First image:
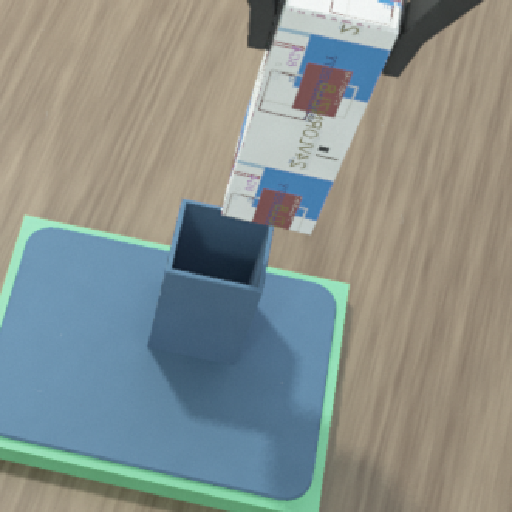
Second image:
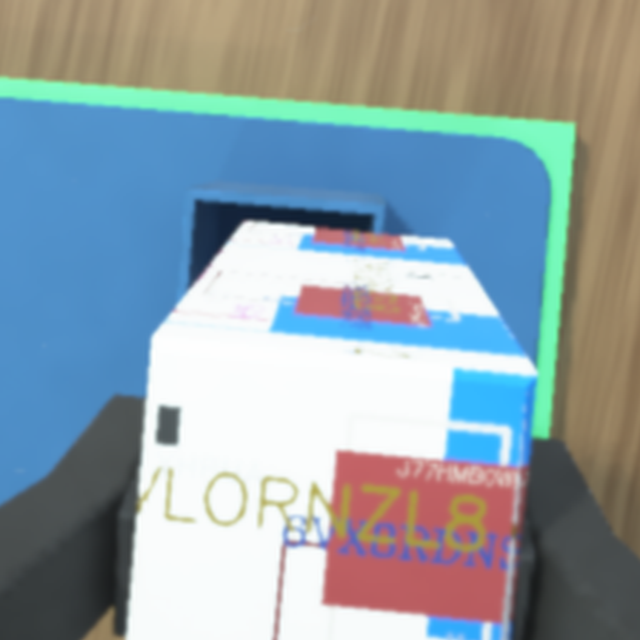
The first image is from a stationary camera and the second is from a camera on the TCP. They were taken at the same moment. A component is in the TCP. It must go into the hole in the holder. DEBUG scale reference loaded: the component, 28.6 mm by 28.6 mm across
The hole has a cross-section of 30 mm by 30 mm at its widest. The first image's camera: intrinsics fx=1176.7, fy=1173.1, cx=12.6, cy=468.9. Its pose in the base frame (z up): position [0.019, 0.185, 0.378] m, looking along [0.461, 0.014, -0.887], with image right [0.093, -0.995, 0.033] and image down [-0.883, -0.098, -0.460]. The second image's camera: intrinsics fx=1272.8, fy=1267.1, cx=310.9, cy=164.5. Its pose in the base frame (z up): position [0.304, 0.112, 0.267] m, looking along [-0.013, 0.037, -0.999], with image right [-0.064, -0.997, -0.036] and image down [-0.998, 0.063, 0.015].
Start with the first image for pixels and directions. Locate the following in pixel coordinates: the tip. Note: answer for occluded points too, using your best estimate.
(272, 191)
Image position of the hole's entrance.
(221, 243)
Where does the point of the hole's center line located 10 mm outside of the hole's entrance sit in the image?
(227, 225)
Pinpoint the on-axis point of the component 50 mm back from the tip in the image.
(313, 78)
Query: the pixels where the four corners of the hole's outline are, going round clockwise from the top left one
(186, 202), (270, 219), (258, 287), (171, 268)
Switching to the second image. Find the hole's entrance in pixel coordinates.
(277, 296)
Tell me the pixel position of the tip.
(337, 330)
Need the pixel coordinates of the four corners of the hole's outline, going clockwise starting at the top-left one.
(194, 199), (375, 214), (360, 394), (180, 378)
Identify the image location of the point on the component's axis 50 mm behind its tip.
(333, 423)
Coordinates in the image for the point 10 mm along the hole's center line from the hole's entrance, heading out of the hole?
(273, 304)
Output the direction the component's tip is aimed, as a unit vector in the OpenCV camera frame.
[0.03, -0.06, 1.00]
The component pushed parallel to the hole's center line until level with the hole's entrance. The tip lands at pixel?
(340, 303)
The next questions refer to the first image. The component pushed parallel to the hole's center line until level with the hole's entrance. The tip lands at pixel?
(251, 251)
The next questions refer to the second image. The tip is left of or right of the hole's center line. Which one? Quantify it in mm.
right, 10.5 mm
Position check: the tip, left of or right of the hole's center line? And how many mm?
right, 10.5 mm
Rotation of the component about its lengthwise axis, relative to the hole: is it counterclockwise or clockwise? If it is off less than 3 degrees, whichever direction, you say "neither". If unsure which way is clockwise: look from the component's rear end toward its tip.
neither
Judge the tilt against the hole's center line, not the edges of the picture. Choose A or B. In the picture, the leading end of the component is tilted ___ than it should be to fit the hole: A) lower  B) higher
B
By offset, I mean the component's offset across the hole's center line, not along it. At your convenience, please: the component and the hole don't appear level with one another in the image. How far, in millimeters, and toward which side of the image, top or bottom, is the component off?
Toward the bottom, 1.1 mm
